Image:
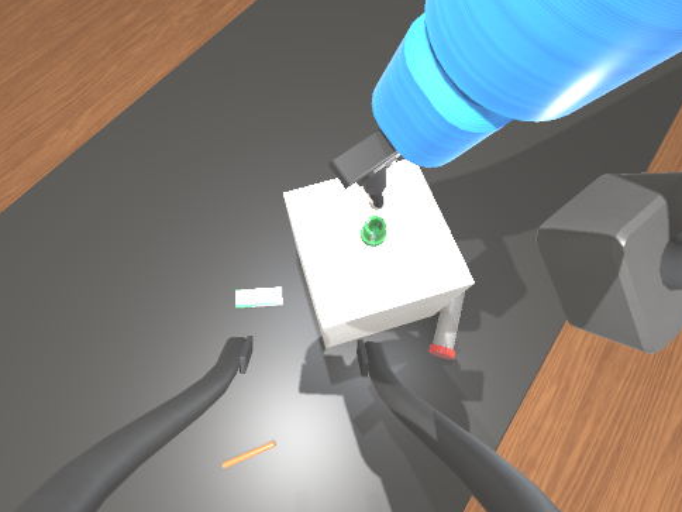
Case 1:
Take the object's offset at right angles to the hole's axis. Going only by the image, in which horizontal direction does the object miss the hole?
Leftward

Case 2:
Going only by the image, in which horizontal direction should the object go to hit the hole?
Rightward

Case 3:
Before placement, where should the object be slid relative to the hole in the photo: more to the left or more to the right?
It should be slid more to the right.

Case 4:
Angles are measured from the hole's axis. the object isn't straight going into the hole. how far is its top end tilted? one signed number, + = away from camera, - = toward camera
-10°

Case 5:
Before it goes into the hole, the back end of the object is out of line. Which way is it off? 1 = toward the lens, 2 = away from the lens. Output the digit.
1

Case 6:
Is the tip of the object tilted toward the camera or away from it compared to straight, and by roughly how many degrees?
Away from the camera, 10°

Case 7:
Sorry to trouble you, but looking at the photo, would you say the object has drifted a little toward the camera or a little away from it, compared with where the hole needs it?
away

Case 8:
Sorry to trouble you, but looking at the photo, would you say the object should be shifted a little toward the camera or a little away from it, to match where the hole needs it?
toward

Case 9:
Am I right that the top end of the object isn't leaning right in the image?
Yes

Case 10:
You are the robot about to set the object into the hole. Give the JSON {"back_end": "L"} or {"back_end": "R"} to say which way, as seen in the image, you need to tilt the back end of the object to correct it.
{"back_end": "R"}
